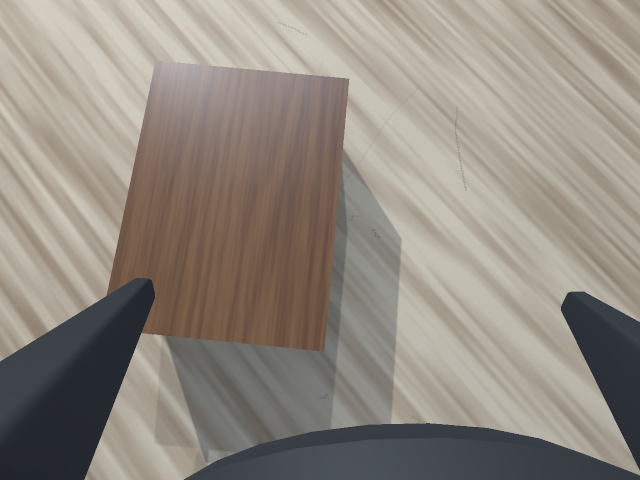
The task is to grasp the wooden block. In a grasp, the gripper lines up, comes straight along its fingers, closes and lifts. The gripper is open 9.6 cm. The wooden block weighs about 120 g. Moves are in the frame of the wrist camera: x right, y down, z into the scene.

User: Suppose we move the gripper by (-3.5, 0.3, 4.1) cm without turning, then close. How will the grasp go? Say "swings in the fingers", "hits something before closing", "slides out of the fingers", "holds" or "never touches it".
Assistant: holds

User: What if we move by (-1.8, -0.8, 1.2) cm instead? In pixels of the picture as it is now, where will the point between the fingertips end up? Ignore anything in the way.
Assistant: (287, 256)

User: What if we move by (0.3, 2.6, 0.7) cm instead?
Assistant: (367, 393)
